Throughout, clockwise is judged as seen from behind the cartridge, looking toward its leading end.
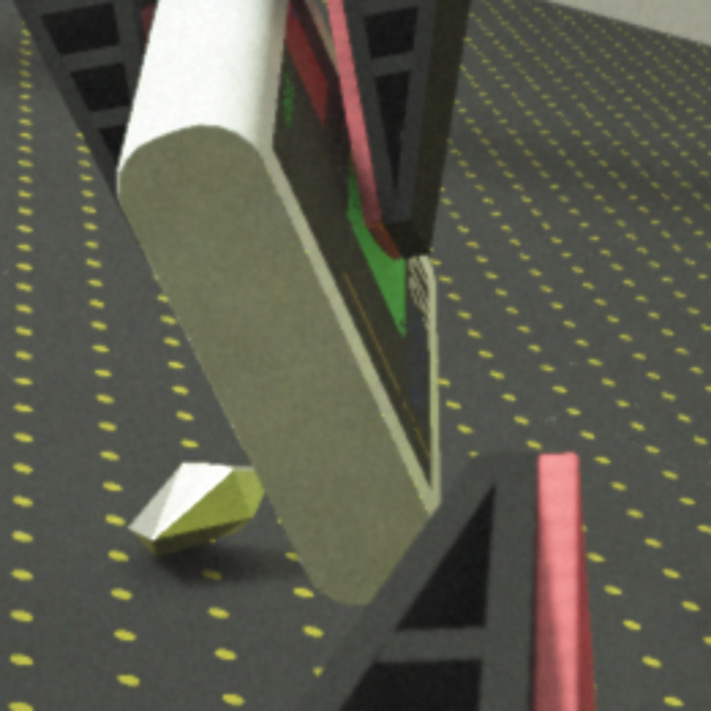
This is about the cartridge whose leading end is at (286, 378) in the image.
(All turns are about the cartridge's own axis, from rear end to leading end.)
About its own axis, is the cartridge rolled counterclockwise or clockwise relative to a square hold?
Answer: clockwise
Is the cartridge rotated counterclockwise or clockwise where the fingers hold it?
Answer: clockwise
